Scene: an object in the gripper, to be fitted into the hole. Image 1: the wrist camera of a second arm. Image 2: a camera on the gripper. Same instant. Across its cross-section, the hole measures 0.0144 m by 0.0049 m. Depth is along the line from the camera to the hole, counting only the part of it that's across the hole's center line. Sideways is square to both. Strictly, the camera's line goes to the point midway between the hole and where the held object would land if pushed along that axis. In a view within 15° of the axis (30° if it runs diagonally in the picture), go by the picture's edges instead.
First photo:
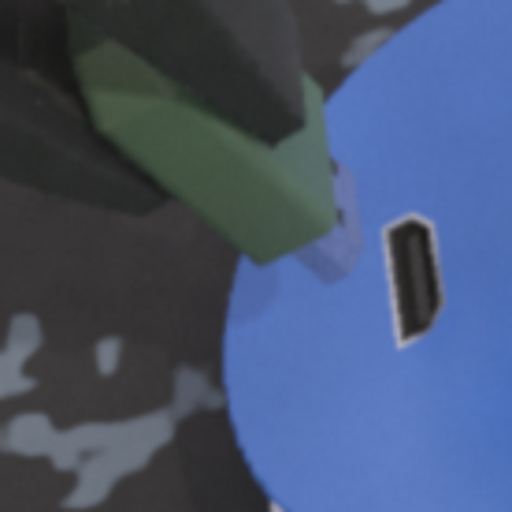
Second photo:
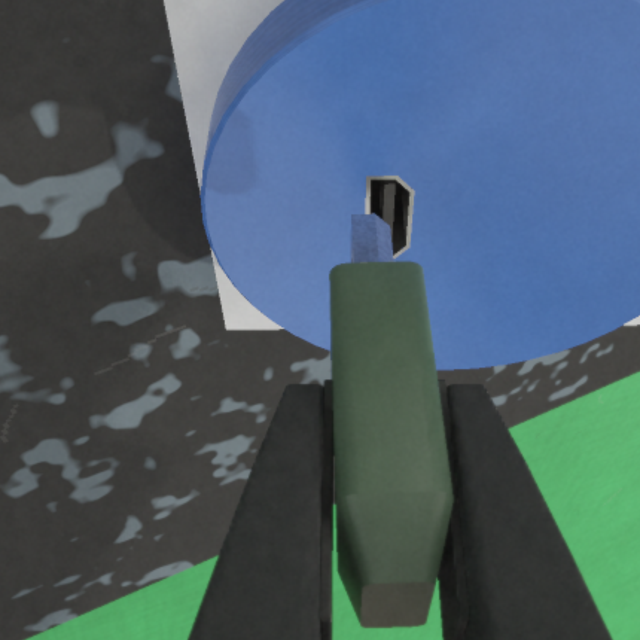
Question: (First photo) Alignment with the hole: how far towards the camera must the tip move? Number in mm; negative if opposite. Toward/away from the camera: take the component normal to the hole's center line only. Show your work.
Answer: The first photo: tip at (341, 222), hole at (414, 275)
The second photo: tip at (369, 253), hole at (388, 220)
Let g be the gap along the axis, d the offset away from the first photo's camera, and s the offset downward in the first photo
s ≈ 0.9 mm
In the first photo it looks 8.9 mm out along the axis: 0.73 g + 0.68 d = 8.9
In the second photo it looks 3.8 mm out along the axis: 0.72 g - 0.63 d + 0.3 s = 3.8
Solving: g = 8.4 mm, d = 4.0 mm
Final answer: 4.0
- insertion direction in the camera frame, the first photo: [0.52, 0.54, 0.67]
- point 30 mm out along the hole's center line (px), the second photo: (402, 426)
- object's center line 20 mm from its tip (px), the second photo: (380, 399)
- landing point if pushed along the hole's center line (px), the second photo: (367, 203)
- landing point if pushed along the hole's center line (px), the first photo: (388, 263)
